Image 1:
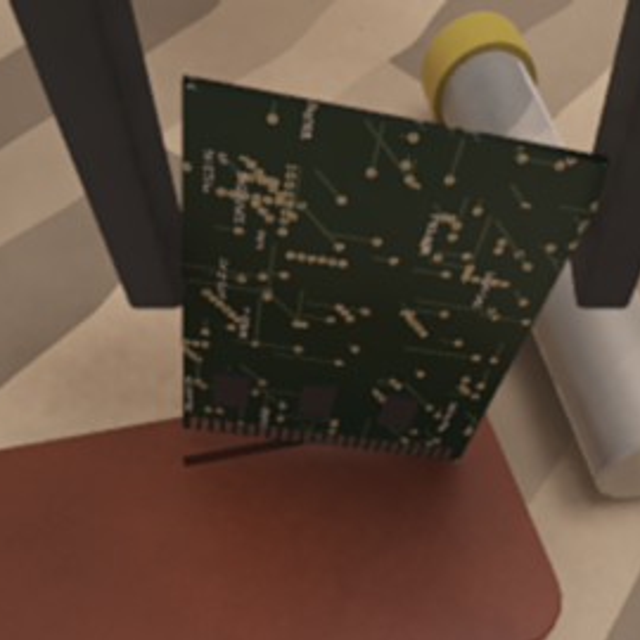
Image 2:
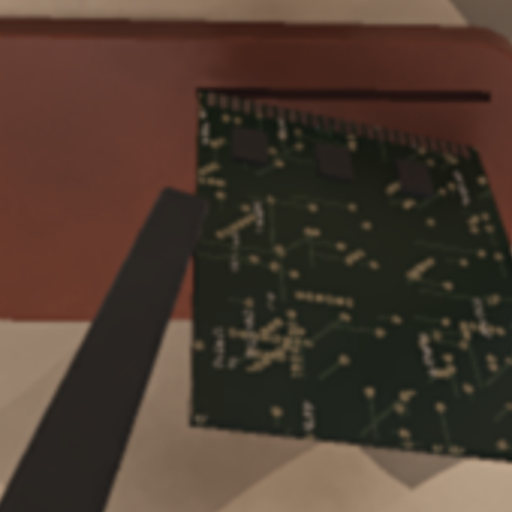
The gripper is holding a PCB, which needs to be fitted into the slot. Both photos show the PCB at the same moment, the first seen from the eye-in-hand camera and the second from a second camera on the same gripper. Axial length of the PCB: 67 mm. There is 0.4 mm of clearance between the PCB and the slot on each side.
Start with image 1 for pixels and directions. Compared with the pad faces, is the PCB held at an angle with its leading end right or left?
left
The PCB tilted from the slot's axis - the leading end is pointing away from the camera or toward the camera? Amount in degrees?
away, 2°
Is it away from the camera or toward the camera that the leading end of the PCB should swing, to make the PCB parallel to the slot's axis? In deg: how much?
toward, 2°
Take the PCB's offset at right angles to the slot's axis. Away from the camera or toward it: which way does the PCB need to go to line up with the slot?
away
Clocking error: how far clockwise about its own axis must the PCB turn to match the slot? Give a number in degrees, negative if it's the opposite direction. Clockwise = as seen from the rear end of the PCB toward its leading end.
-17
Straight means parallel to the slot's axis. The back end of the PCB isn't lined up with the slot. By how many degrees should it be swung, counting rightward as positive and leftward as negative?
-7°
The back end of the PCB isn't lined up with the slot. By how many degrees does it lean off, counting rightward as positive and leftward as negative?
+7°
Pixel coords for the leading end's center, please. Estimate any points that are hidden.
(324, 442)
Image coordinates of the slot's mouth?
(320, 435)
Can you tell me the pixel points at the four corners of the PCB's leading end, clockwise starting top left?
(186, 421), (455, 454), (455, 461), (185, 429)
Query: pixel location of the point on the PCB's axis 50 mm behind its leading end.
(380, 233)
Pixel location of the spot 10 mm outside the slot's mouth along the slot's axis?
(322, 402)
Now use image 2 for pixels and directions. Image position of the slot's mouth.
(345, 95)
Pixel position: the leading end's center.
(342, 123)
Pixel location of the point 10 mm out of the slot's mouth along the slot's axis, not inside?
(345, 124)
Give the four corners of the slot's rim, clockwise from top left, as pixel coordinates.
(196, 87), (491, 91), (490, 102), (196, 99)
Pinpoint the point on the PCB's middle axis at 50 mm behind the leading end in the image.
(380, 341)
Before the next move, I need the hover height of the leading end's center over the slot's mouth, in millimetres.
3.2 mm
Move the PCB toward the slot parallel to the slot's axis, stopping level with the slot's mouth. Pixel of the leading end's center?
(342, 113)
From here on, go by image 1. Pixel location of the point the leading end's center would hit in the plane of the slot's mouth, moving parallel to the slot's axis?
(324, 452)
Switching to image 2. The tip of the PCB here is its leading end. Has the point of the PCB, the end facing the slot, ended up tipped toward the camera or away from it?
Toward the camera
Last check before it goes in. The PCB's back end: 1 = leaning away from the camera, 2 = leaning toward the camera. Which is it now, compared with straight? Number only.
1
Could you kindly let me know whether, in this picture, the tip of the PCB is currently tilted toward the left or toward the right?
The tip is tilted toward the left.
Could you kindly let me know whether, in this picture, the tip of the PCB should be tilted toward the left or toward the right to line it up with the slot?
The tip should be tilted toward the right.
